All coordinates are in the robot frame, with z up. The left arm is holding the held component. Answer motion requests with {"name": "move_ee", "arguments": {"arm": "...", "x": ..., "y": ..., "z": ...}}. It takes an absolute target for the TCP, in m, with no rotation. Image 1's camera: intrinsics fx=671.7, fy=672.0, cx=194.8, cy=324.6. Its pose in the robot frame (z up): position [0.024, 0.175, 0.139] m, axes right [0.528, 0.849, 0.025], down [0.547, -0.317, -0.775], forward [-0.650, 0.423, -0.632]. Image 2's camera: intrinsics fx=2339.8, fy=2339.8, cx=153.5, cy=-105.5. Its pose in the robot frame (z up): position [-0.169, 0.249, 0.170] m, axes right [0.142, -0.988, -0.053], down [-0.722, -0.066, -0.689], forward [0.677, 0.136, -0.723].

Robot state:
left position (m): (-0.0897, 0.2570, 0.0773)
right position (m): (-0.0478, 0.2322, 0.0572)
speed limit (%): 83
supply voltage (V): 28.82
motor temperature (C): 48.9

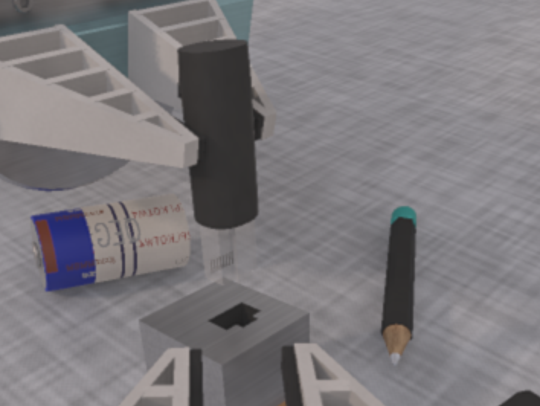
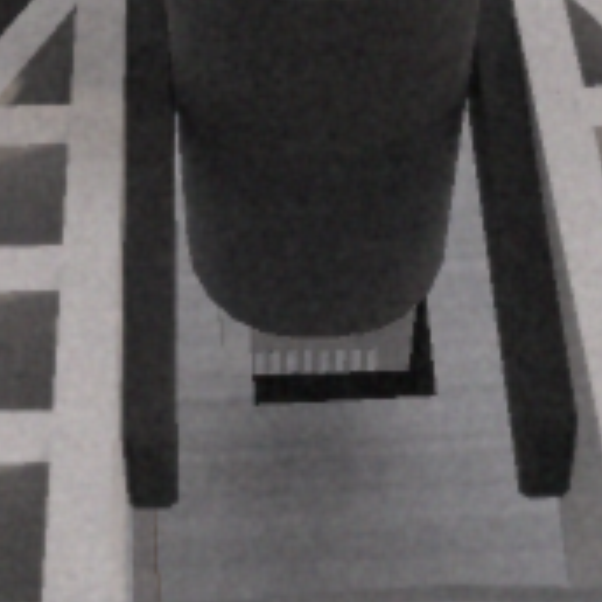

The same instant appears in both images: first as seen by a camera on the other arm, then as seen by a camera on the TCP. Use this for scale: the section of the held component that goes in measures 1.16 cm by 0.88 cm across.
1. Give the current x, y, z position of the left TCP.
(-0.0897, 0.2570, 0.0773)

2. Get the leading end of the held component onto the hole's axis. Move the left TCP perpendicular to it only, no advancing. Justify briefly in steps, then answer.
Now at (-0.0897, 0.2570, 0.0773)
Move by (0.0026, -0.0018, 0.0004)
x: -0.0897 + 0.0026 = -0.0871
y: 0.2570 - 0.0018 = 0.2552
z: 0.0773 + 0.0004 = 0.0777
Answer: {"name": "move_ee", "arguments": {"arm": "left", "x": -0.0871, "y": 0.2552, "z": 0.0777}}
